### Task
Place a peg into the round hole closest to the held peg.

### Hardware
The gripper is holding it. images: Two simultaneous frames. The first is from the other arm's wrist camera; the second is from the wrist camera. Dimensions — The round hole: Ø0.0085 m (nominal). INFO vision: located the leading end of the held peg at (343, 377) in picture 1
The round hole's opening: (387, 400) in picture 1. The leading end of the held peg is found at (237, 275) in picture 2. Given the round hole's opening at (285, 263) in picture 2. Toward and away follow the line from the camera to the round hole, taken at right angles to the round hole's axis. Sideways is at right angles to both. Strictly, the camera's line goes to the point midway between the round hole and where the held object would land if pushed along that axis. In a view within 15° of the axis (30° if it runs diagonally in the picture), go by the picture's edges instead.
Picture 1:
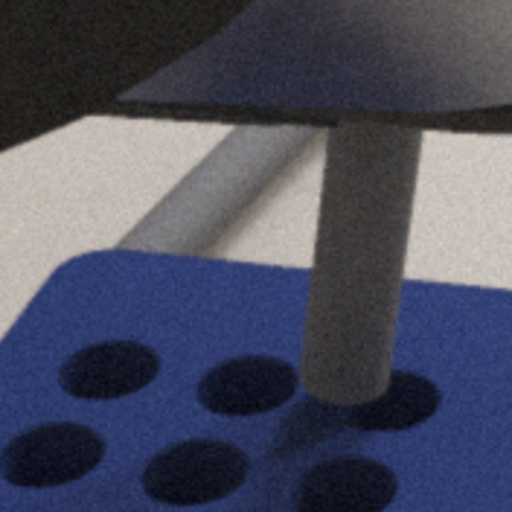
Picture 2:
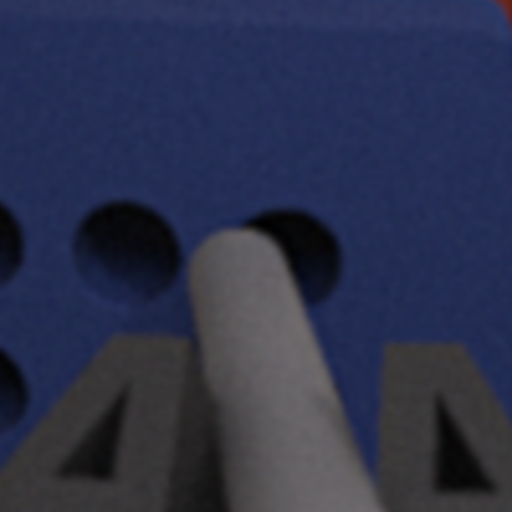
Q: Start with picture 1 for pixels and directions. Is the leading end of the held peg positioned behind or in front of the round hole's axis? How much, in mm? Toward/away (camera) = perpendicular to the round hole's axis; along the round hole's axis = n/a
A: 0.6 mm behind
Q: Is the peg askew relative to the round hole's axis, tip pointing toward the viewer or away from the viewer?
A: Away
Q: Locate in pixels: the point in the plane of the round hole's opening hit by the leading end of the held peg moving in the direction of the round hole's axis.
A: (345, 399)
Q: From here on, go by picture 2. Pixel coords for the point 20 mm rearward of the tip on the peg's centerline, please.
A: (261, 360)
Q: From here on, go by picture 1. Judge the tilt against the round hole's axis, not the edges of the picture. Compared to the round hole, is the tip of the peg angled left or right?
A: Left.
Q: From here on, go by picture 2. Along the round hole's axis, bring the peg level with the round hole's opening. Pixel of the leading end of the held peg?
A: (241, 268)
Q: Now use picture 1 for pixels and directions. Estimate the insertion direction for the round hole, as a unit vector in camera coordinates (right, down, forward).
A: [0.01, 0.87, 0.50]
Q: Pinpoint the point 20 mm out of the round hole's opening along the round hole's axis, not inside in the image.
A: (371, 191)
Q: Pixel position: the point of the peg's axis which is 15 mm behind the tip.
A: (363, 227)
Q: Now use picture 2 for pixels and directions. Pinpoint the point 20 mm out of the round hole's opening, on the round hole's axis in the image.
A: (260, 341)
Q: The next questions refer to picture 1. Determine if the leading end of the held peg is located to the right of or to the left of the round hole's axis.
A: Left
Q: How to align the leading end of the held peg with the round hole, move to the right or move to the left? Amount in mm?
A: 3.4 mm right
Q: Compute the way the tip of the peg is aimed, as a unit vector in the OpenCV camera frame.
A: [-0.17, 0.83, 0.53]
